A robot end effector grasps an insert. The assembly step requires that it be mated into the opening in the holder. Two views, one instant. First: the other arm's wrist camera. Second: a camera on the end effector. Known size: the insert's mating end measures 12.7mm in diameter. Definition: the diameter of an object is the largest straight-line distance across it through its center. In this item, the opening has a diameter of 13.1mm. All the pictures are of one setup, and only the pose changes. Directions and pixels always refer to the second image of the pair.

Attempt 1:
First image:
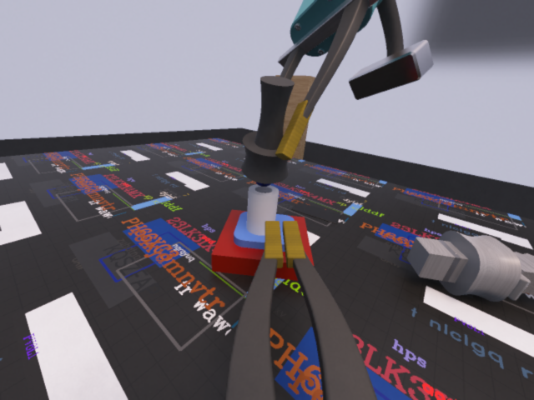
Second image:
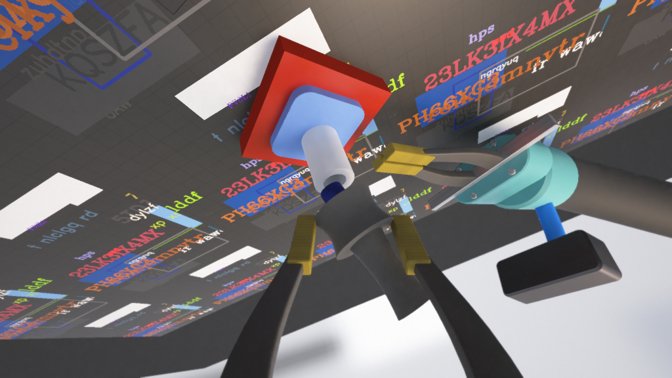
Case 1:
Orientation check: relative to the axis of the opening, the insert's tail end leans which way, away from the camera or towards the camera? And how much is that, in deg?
9° away
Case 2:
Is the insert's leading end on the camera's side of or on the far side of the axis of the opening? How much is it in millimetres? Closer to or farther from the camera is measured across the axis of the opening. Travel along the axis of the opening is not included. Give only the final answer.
2.0 mm to the camera's side
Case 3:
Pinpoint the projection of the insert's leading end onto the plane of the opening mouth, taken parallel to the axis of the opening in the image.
(327, 182)

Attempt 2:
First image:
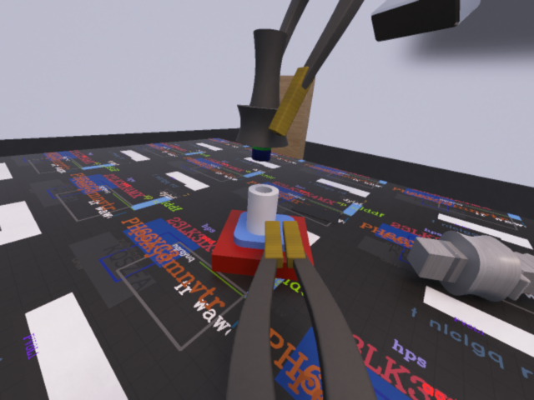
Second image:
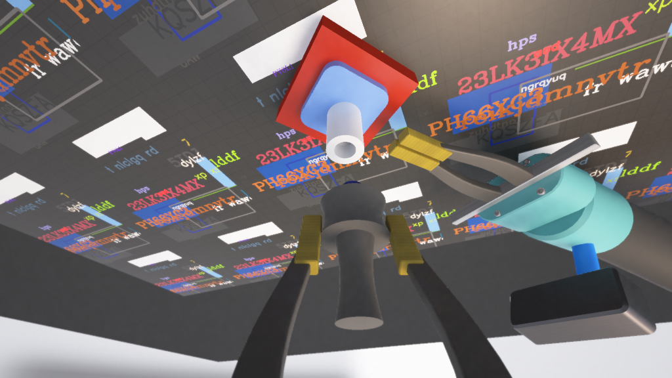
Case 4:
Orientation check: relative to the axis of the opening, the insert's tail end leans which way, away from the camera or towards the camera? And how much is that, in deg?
0°
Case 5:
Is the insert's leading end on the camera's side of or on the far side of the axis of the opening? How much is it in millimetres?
6.1 mm to the far side
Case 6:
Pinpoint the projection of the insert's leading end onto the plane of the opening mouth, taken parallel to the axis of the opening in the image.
(350, 157)

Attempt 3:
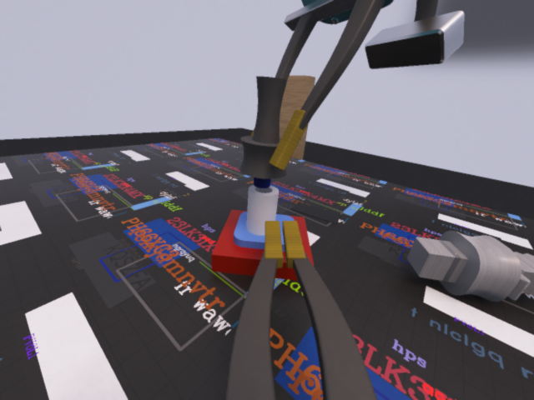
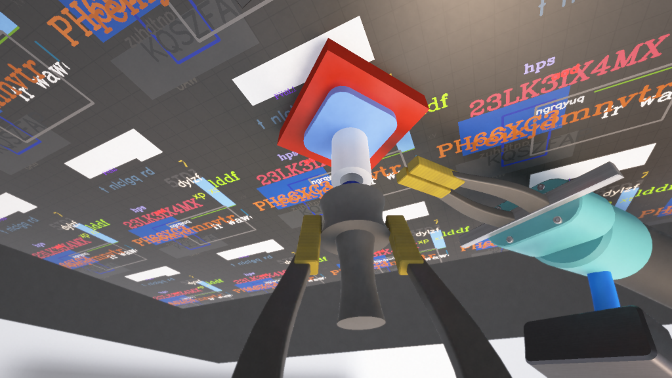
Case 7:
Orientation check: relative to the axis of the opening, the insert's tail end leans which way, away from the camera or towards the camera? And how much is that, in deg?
0°
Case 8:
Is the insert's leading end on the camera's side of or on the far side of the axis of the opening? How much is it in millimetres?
1.6 mm to the far side
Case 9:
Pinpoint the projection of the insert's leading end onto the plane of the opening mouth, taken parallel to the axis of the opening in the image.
(350, 183)
